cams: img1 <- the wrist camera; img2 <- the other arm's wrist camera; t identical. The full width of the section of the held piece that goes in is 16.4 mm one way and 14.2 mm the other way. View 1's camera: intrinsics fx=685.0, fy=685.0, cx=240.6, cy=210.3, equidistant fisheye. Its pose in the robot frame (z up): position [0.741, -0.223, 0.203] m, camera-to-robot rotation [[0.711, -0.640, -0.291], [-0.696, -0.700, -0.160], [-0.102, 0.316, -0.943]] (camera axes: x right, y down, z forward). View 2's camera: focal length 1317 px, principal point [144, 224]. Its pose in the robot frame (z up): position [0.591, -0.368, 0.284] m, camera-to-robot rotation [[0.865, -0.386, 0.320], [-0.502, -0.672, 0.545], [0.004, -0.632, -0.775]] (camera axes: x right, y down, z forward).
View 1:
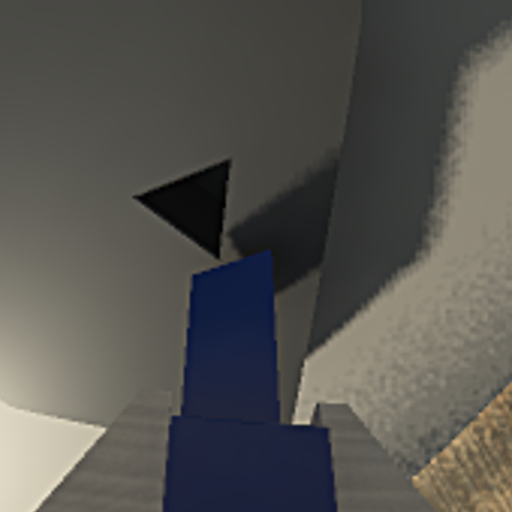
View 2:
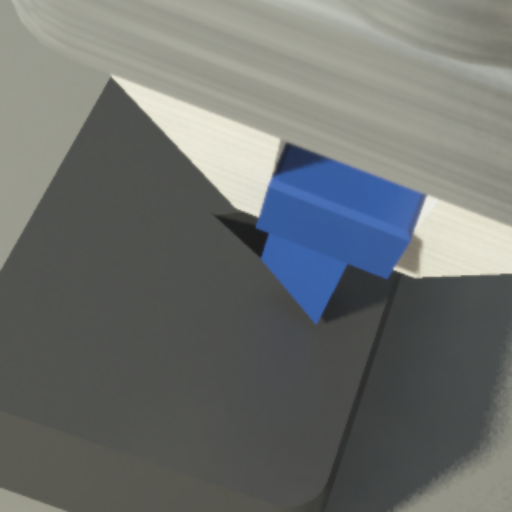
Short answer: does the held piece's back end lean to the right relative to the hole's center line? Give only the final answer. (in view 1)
Yes
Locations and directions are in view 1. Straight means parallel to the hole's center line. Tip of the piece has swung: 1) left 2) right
1
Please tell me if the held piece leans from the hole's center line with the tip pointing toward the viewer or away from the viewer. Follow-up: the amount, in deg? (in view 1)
Toward, 15°
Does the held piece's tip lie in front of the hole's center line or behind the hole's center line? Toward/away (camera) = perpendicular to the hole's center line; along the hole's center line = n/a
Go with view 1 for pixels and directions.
Behind
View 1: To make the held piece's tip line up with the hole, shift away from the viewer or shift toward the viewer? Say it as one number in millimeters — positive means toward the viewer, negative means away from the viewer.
+9.0
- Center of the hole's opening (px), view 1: [194, 205]
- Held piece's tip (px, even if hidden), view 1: [240, 275]
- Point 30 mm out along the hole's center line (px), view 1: [162, 266]
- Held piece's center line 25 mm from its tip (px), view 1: [240, 374]
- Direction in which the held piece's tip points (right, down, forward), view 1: [0.00, -0.59, 0.81]
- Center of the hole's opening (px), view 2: [270, 230]
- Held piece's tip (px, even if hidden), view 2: [306, 279]
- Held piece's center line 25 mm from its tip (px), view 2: [326, 233]
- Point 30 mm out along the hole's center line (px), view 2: [282, 127]
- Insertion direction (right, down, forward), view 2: [0.00, 0.63, 0.77]
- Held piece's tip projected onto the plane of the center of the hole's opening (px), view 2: [304, 289]
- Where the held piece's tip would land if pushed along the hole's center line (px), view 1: [242, 268]
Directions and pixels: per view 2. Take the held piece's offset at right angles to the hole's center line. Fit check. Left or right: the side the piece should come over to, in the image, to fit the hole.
Left
